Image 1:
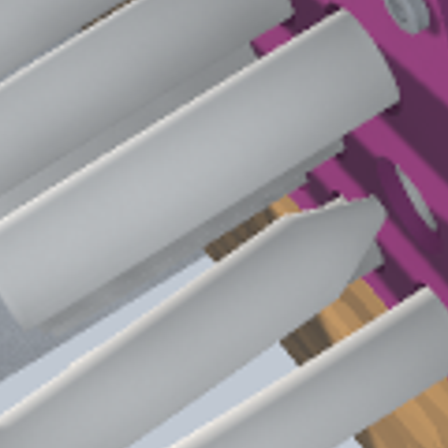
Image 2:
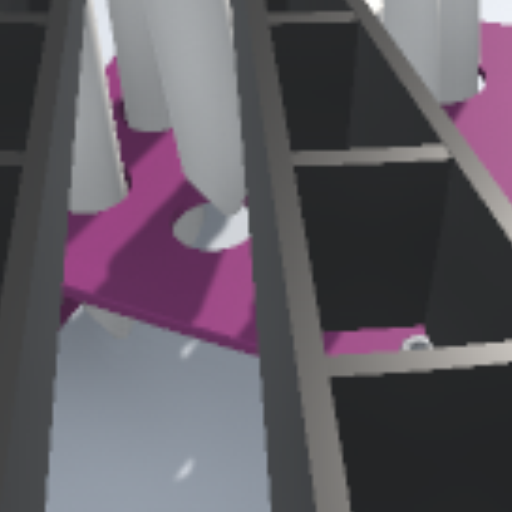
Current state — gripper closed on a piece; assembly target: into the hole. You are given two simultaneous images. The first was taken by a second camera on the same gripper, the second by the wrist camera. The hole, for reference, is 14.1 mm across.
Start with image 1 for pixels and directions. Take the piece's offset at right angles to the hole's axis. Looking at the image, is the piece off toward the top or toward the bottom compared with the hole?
It's off toward the top of the image.

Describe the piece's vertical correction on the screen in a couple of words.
Move it down

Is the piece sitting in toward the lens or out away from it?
in

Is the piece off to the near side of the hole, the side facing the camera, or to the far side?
near

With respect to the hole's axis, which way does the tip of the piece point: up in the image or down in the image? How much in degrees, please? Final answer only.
4° up

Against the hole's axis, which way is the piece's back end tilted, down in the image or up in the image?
Down
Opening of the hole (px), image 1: (409, 206)
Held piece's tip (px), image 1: (379, 206)
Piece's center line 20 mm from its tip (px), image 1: (244, 304)
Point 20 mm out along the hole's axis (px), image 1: (272, 293)
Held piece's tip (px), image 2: (230, 209)
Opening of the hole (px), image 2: (214, 219)
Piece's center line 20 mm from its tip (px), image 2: (210, 113)
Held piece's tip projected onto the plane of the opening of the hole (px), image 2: (233, 227)
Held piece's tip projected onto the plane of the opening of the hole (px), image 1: (406, 189)
